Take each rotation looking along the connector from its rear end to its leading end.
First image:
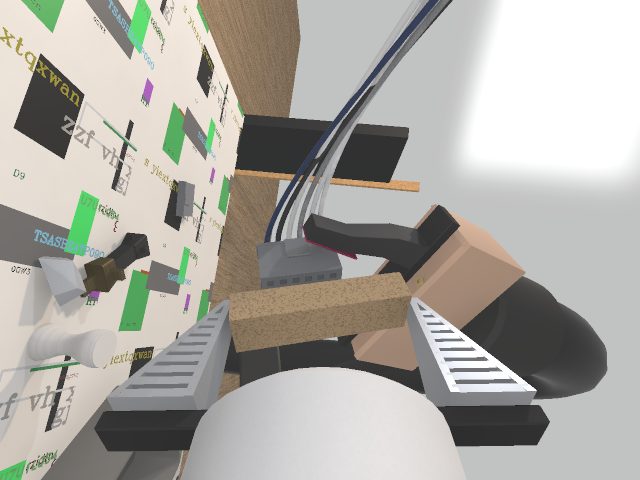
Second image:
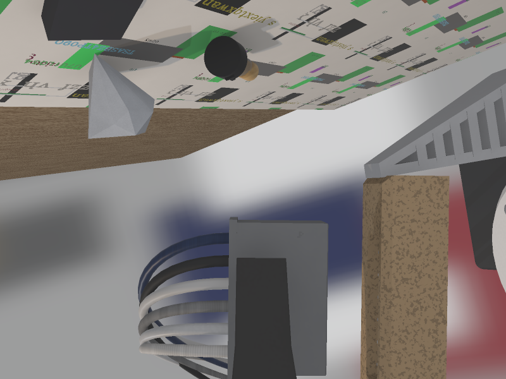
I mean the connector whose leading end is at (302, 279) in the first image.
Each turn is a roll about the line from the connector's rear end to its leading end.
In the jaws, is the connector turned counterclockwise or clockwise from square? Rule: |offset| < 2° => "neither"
Clockwise
